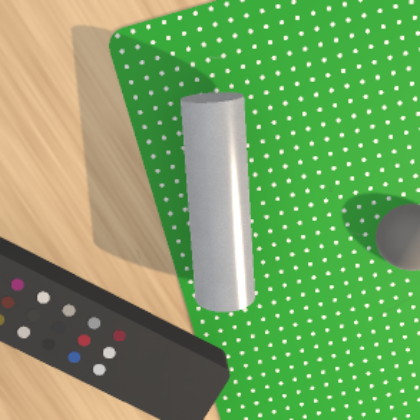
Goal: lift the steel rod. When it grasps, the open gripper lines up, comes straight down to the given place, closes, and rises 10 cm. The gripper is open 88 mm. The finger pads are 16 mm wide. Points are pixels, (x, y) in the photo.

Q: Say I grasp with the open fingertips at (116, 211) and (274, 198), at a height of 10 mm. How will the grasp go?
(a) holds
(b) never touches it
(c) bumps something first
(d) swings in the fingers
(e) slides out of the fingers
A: a
